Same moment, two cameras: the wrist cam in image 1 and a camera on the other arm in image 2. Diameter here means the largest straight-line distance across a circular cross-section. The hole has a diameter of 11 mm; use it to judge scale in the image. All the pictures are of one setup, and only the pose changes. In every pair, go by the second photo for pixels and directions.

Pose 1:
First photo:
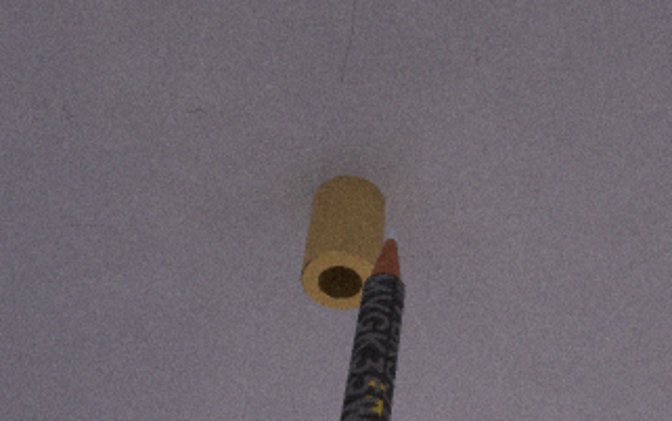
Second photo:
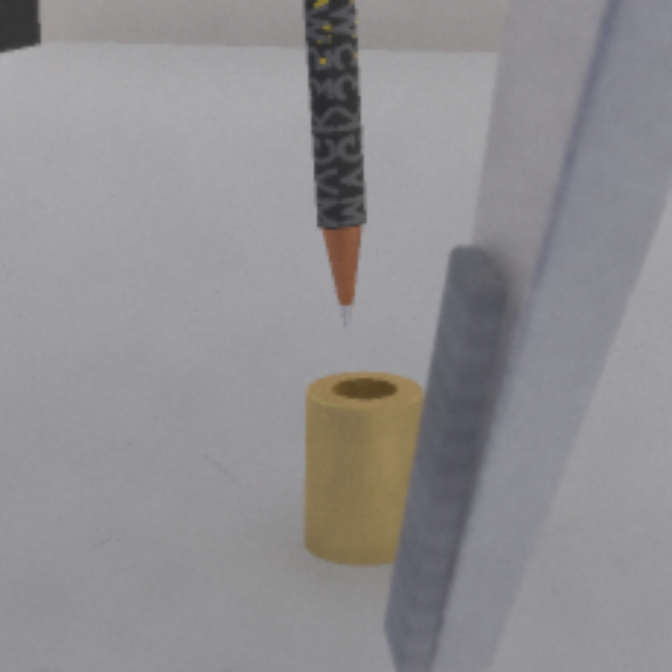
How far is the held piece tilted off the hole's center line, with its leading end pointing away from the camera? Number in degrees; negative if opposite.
-1
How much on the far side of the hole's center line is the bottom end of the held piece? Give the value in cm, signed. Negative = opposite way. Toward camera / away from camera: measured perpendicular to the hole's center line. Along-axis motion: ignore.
2.33
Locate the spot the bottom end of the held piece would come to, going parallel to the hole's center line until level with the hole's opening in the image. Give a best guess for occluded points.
[347, 347]
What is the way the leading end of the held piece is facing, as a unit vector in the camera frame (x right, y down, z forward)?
[0.13, 0.92, 0.38]
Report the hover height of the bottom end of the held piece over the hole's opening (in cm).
0.35

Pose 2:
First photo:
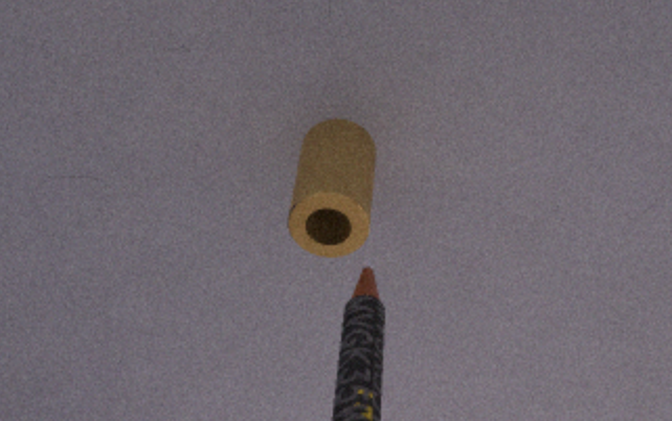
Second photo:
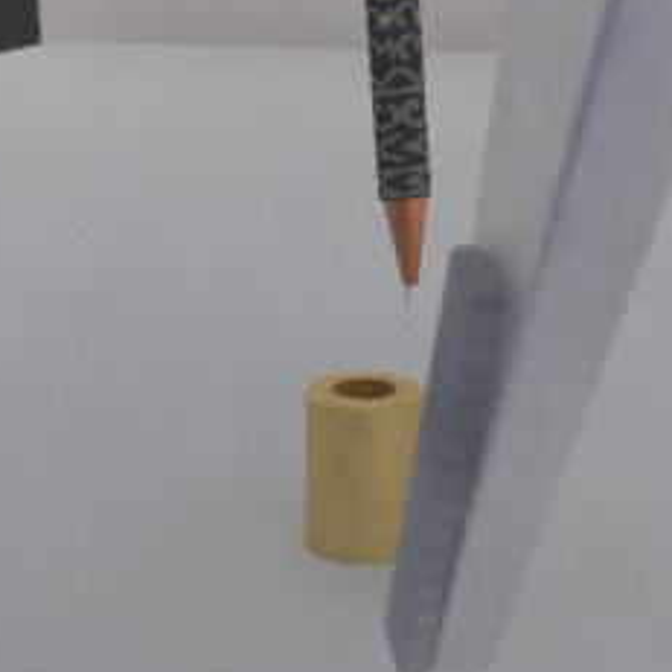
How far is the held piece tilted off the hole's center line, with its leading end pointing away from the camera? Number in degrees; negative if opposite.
-8
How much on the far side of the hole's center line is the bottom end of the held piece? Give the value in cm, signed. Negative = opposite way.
0.70
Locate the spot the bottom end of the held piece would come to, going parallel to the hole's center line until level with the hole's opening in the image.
[409, 376]
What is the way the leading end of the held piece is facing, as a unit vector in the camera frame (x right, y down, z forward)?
[0.13, 0.96, 0.25]
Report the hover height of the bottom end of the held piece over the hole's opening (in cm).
1.11

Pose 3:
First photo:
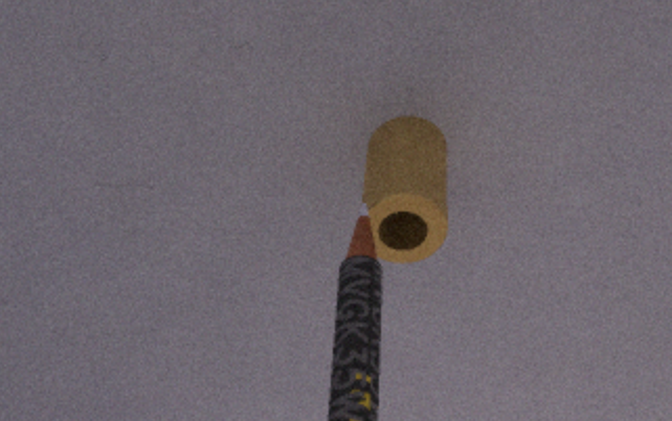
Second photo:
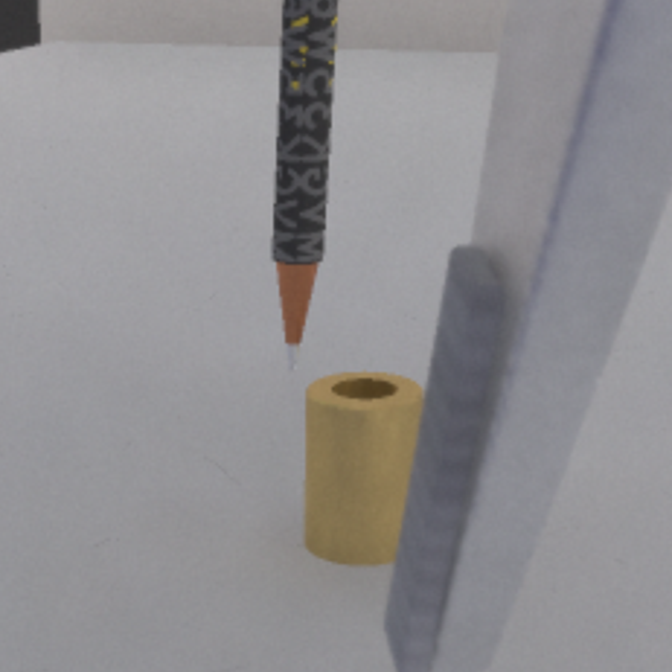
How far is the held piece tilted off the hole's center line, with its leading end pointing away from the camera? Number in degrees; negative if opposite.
0
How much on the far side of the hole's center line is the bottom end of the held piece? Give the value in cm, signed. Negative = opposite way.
0.23
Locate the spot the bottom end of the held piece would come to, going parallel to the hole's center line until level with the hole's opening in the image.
[291, 384]
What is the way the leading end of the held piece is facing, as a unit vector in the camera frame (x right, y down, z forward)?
[0.02, 0.91, 0.42]
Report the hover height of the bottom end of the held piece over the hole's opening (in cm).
0.26

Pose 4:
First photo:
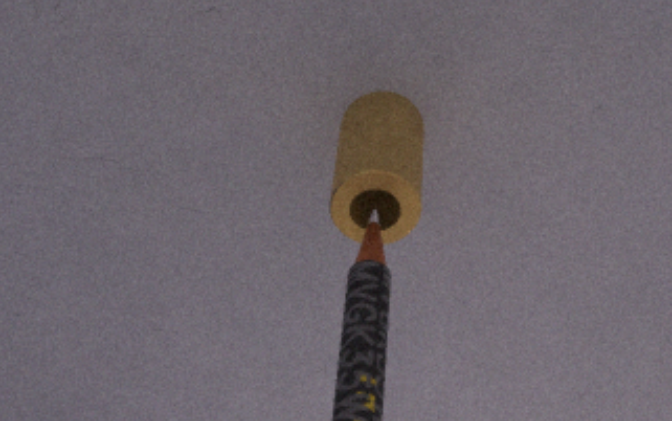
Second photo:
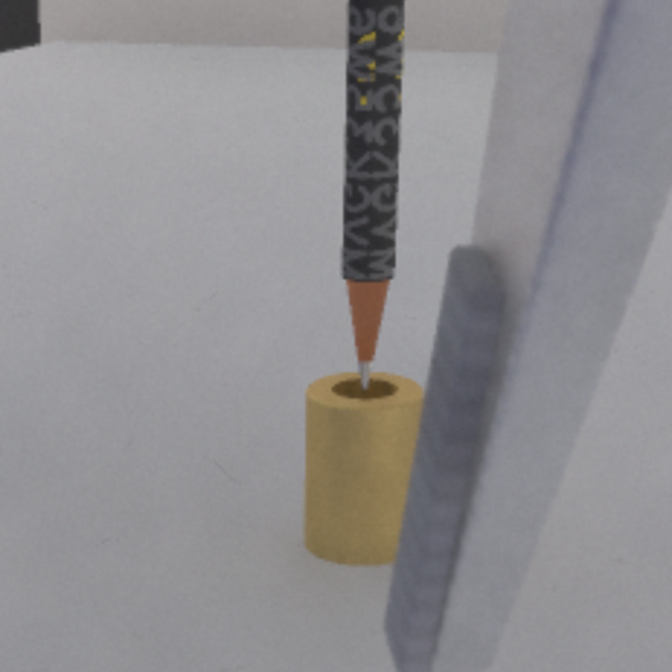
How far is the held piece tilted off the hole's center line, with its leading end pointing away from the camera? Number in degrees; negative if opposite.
0
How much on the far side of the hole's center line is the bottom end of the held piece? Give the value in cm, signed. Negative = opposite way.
0.00
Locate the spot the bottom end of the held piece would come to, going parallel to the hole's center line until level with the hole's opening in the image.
[364, 388]
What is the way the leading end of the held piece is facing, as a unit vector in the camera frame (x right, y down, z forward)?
[0.06, 0.91, 0.41]
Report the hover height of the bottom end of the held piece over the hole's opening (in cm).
0.02

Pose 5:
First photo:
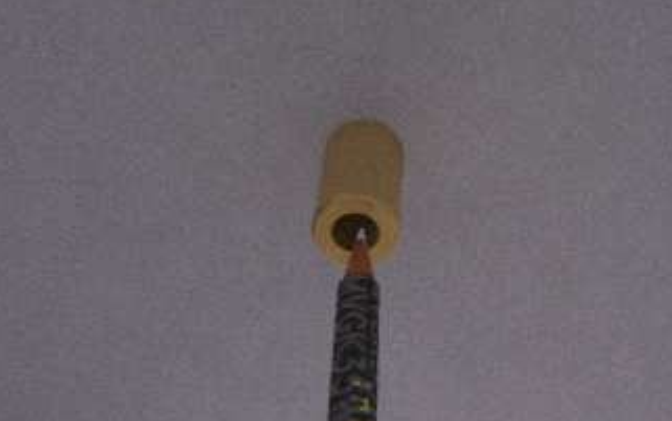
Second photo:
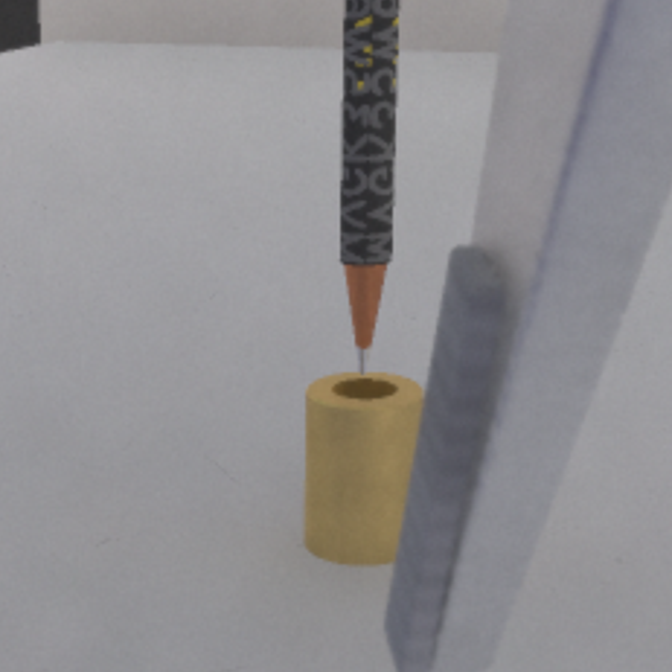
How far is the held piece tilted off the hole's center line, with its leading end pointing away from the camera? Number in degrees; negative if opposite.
-4
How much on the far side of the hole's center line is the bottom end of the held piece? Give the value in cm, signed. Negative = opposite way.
0.27
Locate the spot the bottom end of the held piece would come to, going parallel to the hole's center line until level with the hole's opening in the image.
[362, 383]
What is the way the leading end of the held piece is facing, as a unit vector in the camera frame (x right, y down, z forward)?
[0.05, 0.94, 0.35]
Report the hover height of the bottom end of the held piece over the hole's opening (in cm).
0.16
